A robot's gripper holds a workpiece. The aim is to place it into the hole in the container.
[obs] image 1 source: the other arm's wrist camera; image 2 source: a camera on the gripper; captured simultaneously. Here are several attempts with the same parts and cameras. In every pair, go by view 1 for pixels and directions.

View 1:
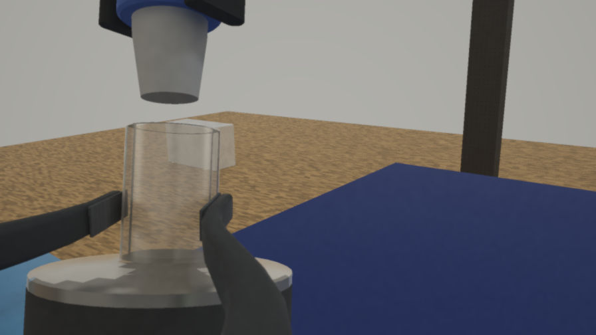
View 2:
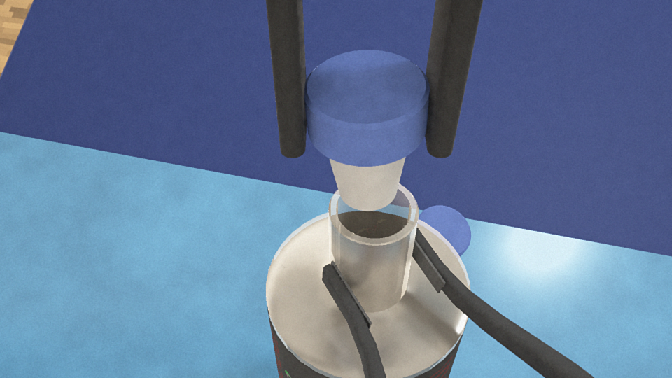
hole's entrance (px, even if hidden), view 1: (174, 128)
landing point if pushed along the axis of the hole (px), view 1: (168, 128)

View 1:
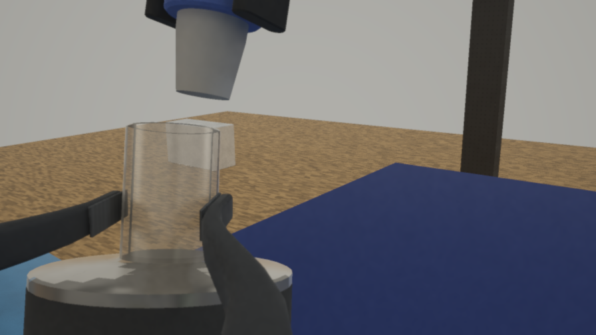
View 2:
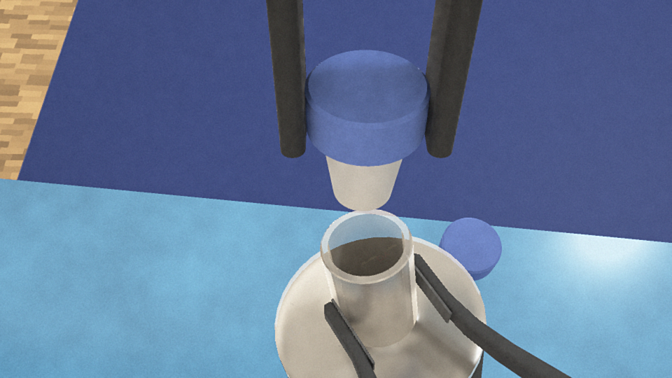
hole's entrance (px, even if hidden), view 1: (174, 128)
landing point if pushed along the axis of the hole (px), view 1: (201, 132)
